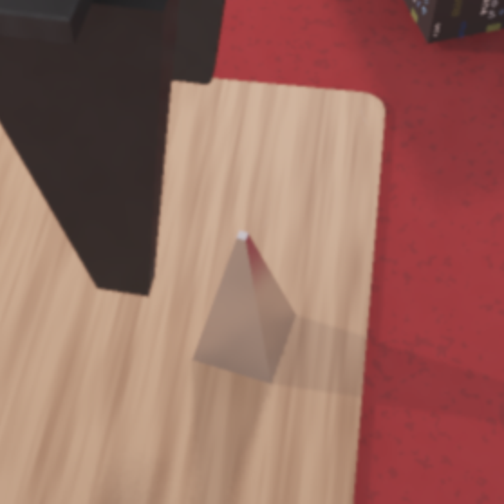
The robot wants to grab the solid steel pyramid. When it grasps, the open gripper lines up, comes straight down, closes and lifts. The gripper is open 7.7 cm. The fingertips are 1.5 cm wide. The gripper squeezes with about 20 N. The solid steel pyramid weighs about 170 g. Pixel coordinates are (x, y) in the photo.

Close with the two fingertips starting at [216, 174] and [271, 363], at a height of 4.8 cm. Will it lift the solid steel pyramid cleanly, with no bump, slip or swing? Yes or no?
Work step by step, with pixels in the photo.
Way in: clear.
The fingers overlap it by 1.6 cm from their tips.
Width at the pads: 1.2 cm
Once gripped, the pads press on it about 15° from head-on.
Weight: about 170 g
Center of mass: [244, 312], 0.0 cm horizontally from the middle of where it's gripped
The pads can hold that.
Answer: Yes
